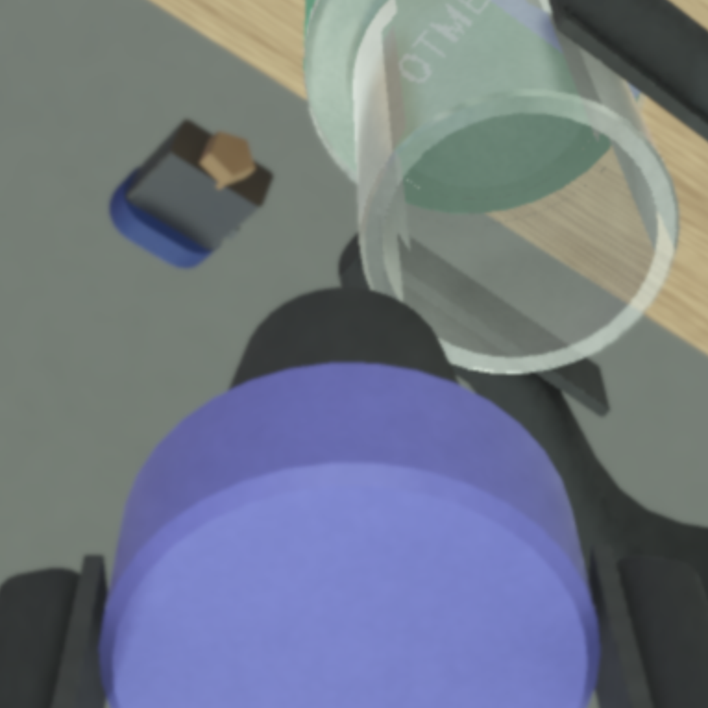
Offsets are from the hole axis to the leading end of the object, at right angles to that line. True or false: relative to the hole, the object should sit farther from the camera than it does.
False
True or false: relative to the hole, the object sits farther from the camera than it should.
True
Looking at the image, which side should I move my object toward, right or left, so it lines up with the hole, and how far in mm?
Right, 16.7 mm
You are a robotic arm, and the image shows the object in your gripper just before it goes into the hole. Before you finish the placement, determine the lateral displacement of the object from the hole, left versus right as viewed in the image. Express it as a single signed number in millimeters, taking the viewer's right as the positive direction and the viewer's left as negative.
-16.7 mm
